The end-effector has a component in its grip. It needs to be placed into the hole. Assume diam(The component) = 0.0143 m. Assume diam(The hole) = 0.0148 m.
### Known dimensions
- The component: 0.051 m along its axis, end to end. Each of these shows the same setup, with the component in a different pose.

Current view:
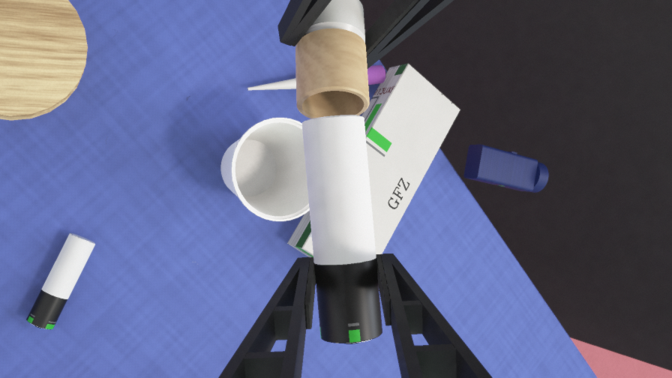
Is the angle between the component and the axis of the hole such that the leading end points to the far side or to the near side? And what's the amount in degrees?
near side, 20.4°
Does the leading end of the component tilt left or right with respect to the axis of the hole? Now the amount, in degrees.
left, 2.5°
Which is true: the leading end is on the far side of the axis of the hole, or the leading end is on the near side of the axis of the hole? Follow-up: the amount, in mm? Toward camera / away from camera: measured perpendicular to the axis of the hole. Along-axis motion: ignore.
near side, 4.3 mm
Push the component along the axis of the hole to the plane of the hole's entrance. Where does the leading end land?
x=331, y=97
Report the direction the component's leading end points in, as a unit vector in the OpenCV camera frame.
[-0.09, -1.00, 0.00]

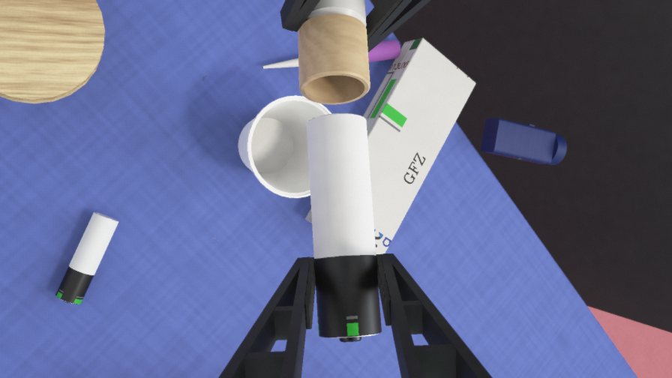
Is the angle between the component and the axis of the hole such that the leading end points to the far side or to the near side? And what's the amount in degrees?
near side, 8.2°
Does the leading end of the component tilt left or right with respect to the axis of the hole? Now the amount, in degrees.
left, 1.2°
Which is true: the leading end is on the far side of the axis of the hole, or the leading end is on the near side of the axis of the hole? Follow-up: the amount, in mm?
near side, 1.6 mm
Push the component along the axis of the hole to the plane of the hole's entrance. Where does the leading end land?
x=334, y=86
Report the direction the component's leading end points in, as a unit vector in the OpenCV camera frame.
[-0.06, -0.98, 0.17]

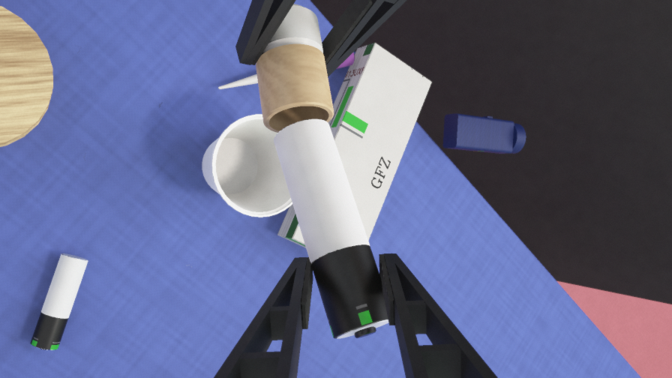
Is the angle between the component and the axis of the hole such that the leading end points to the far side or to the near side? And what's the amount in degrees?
far side, 1.0°
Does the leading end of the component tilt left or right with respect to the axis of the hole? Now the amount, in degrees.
left, 8.2°
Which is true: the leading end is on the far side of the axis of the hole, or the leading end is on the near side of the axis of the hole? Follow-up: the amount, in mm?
far side, 2.1 mm
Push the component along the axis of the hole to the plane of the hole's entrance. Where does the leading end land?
x=299, y=123
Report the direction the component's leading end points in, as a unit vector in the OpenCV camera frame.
[-0.30, -0.90, 0.31]

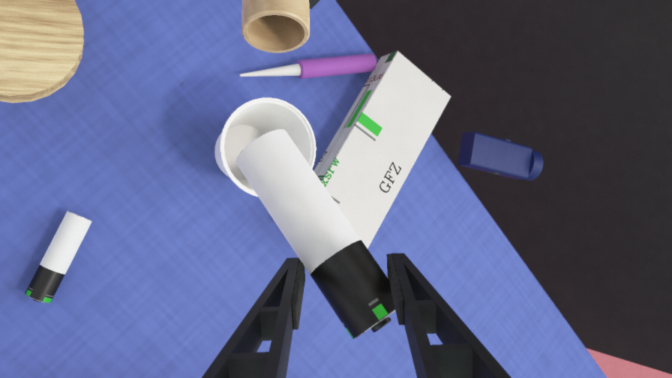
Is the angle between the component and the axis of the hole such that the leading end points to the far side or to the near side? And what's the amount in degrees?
near side, 3.6°
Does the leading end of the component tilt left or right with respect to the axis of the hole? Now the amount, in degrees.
left, 32.5°
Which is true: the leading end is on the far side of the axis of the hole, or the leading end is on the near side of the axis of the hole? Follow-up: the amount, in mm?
far side, 3.5 mm
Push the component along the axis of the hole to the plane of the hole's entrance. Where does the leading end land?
x=262, y=41
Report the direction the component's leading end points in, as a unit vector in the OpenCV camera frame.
[-0.56, -0.80, 0.21]

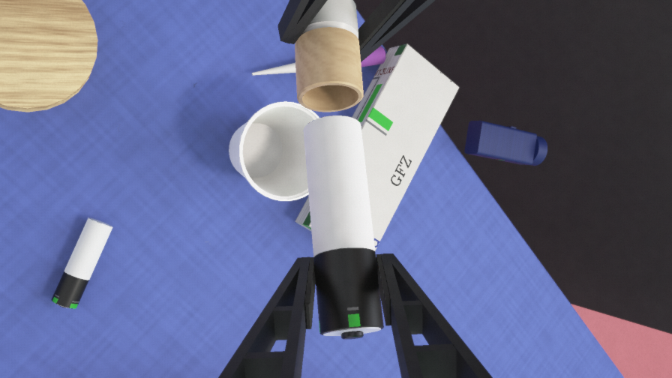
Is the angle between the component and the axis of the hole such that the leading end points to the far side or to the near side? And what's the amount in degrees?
far side, 1.0°
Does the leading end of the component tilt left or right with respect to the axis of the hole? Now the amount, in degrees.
left, 1.7°
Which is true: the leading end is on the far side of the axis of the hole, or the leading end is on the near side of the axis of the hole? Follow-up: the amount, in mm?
near side, 5.6 mm
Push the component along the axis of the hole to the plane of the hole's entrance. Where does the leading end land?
x=329, y=88
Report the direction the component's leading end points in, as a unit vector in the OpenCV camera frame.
[-0.09, -0.94, 0.32]

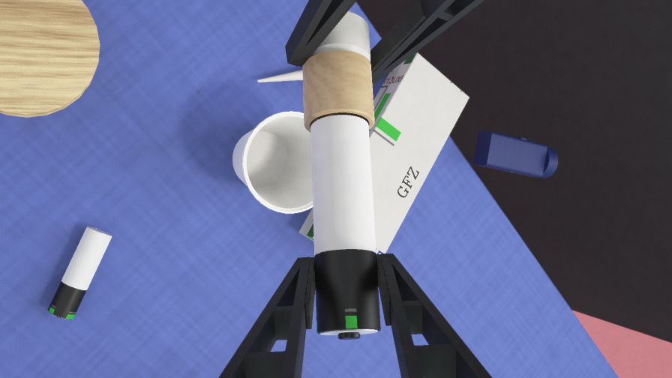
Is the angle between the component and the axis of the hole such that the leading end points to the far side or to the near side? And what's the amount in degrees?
0.0°
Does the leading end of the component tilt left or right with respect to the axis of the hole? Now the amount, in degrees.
0.0°
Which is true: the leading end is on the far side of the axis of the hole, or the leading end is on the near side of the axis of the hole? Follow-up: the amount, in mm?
0.0 mm
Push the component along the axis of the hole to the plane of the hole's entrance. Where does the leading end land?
x=339, y=125
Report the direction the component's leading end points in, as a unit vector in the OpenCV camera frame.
[-0.04, -0.95, 0.30]

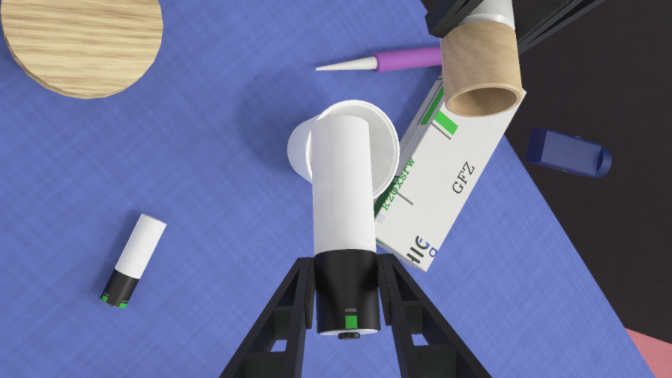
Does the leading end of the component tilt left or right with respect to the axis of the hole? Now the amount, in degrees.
left, 1.6°
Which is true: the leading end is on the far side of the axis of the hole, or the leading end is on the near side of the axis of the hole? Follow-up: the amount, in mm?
far side, 7.1 mm
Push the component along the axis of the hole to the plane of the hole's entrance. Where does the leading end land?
x=339, y=124
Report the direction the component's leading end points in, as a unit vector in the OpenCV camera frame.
[-0.04, -0.95, 0.30]

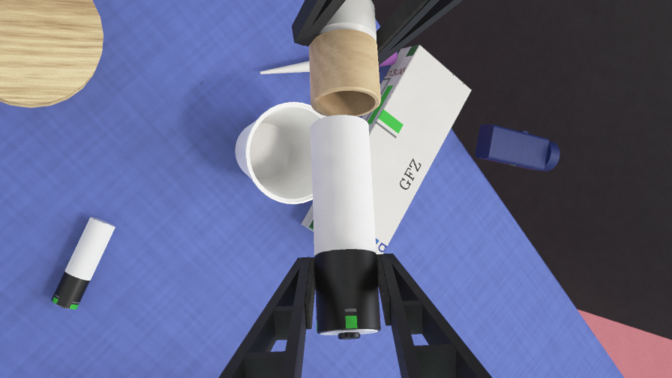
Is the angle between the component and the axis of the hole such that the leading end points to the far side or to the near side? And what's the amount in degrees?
0.0°
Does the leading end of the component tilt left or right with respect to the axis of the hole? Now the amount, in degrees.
0.0°
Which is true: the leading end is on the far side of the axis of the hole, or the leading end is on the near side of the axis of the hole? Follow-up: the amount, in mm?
far side, 0.8 mm
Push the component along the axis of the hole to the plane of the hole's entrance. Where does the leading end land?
x=338, y=106
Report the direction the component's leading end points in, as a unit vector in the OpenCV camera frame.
[-0.04, -0.95, 0.30]
